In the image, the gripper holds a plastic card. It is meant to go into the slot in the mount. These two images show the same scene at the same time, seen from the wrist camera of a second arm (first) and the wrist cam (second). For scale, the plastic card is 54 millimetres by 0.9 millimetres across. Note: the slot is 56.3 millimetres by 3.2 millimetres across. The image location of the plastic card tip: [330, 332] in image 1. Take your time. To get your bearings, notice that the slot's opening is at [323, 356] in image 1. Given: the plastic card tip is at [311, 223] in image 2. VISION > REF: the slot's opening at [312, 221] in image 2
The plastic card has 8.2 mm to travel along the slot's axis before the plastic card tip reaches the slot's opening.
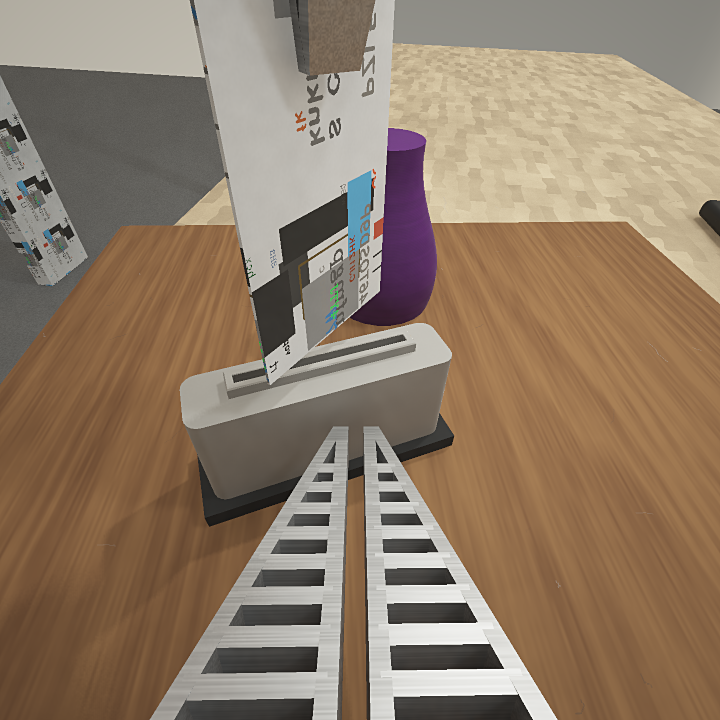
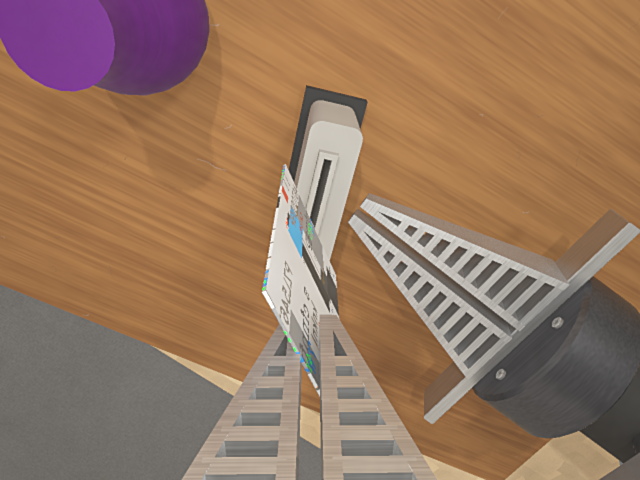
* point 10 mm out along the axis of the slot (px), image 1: [322, 332]
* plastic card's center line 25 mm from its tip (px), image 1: [327, 260]
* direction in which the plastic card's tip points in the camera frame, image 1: [-0.03, 0.73, 0.68]
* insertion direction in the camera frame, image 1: [-0.03, 0.73, 0.68]
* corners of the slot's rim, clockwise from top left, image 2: [324, 159], [331, 160], [302, 276], [295, 275]
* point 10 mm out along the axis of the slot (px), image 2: [312, 232]
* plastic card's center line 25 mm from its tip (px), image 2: [311, 253]
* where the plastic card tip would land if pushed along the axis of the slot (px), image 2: [311, 214]
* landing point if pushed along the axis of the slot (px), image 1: [331, 351]
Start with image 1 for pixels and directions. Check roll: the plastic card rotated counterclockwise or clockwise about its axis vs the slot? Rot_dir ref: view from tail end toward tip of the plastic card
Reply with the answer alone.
counterclockwise
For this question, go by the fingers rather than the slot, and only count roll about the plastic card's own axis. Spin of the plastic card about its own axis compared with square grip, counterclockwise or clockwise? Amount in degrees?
22° counterclockwise
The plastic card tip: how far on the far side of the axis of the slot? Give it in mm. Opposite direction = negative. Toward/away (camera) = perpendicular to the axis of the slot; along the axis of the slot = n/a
+2.1
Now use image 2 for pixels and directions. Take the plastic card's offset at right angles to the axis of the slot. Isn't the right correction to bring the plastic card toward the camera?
No
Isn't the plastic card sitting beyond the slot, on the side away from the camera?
No
